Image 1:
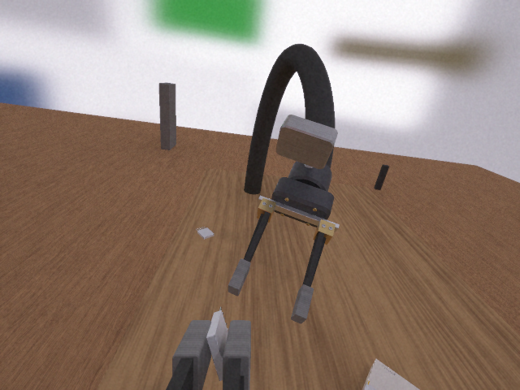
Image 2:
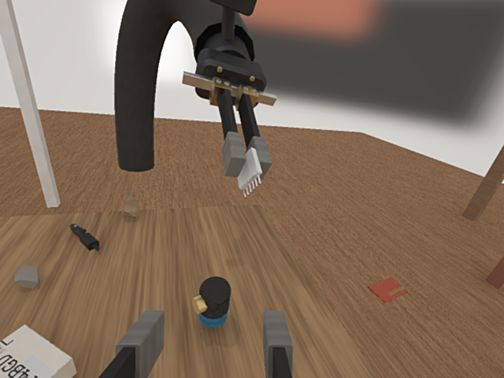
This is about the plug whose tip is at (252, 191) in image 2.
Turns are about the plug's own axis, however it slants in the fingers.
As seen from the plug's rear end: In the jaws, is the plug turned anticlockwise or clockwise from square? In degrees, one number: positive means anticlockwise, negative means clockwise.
+17
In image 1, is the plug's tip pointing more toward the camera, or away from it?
away
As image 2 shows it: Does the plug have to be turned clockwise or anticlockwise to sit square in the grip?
anticlockwise
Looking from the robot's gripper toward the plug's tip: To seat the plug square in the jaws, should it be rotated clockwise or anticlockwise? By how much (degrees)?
clockwise, 17°
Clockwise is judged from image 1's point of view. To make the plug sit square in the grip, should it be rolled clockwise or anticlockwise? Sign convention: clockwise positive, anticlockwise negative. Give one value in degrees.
+17
